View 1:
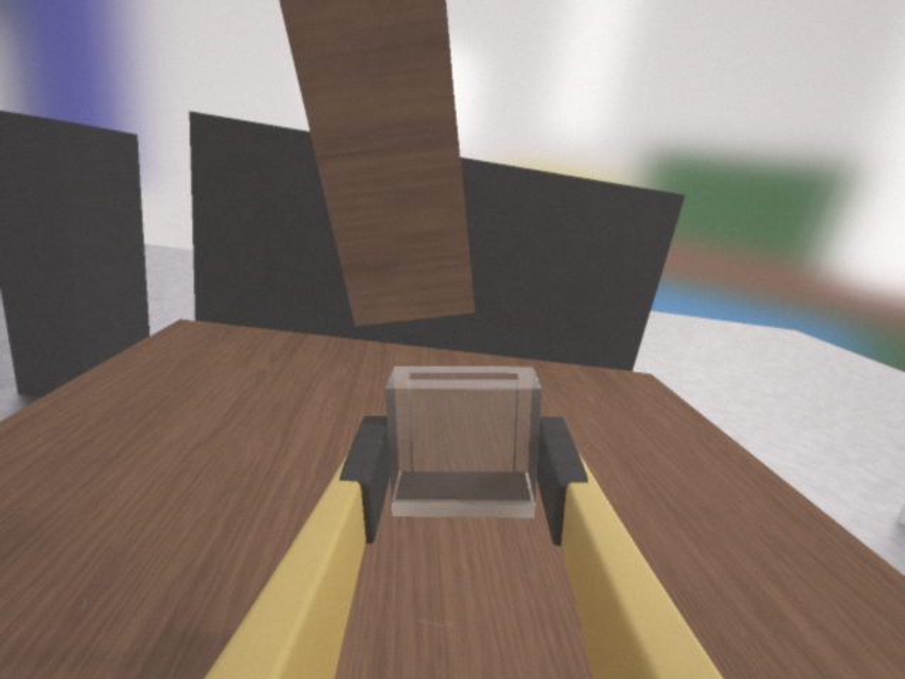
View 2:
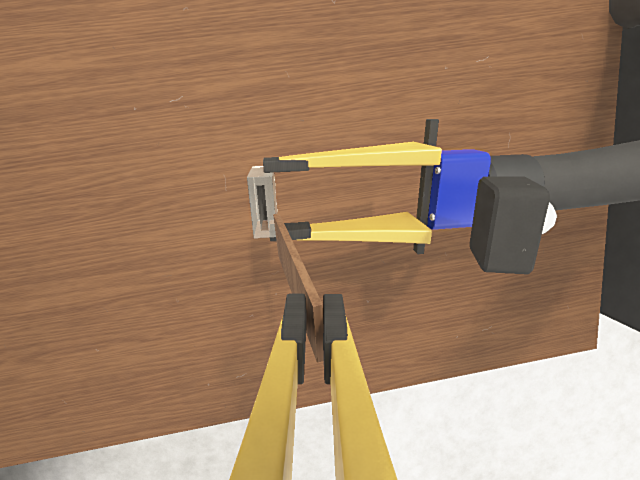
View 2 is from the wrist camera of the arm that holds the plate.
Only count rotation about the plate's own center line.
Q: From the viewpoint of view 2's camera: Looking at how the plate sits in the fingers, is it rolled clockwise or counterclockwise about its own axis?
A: counterclockwise
